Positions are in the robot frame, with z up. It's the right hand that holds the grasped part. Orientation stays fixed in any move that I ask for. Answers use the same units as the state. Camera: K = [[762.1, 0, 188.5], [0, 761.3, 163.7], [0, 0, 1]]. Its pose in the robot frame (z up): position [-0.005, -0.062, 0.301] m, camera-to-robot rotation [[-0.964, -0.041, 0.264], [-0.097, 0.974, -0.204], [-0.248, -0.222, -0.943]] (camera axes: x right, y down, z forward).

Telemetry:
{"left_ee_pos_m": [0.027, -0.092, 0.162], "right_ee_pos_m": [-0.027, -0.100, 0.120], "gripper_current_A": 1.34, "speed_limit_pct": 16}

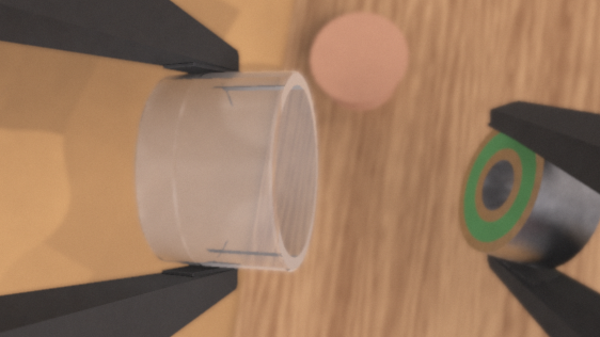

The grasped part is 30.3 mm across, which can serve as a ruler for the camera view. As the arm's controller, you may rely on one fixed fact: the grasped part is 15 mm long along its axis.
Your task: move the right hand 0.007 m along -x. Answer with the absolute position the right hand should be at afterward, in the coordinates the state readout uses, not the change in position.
[-0.034, -0.100, 0.120]
